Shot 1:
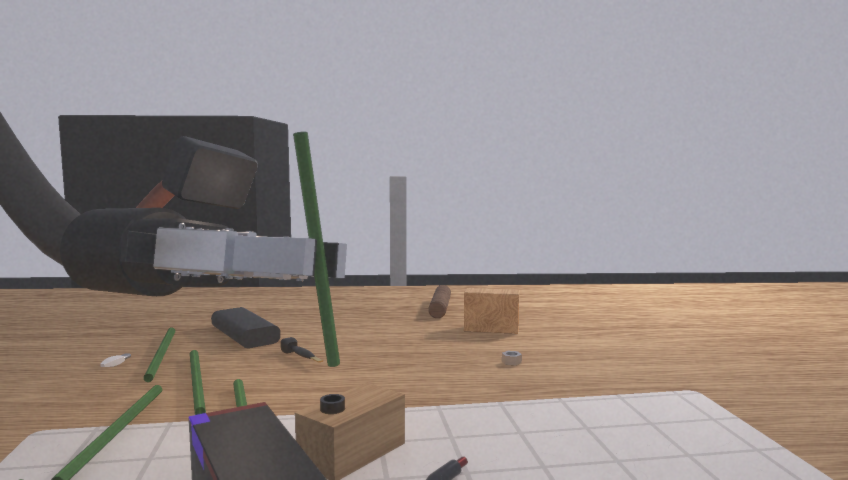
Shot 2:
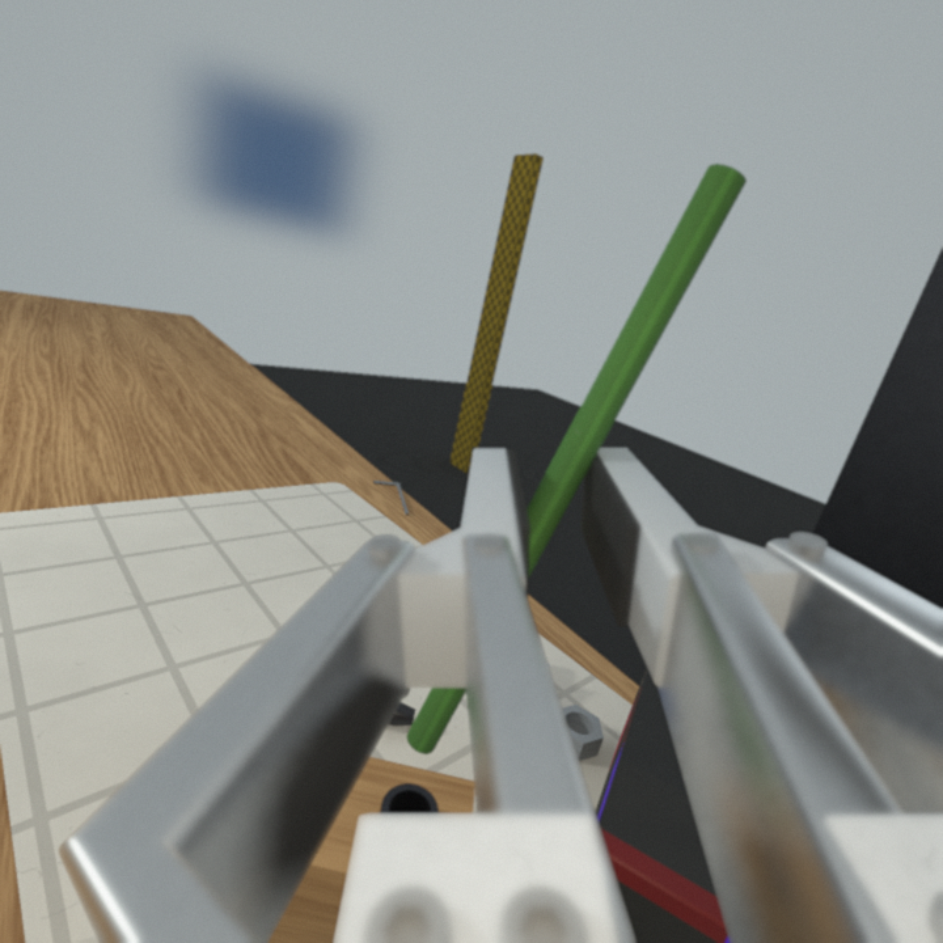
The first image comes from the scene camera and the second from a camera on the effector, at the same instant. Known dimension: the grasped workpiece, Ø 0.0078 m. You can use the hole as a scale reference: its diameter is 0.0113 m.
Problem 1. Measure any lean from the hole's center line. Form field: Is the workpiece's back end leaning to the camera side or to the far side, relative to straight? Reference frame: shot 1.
The back end leans 13° to the camera side.

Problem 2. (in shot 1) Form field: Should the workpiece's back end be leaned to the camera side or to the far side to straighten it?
The back end should be leaned 13° to the far side.

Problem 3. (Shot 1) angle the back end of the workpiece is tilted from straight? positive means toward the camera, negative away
+13°

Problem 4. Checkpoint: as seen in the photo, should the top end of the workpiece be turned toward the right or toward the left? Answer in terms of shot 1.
right

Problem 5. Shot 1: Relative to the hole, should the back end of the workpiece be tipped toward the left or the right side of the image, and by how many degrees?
Toward the right side, 6 degrees

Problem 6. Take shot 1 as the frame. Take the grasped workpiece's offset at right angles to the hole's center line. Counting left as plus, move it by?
1.3 mm

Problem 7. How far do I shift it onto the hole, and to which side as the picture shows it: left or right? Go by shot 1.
1.3 mm to the left
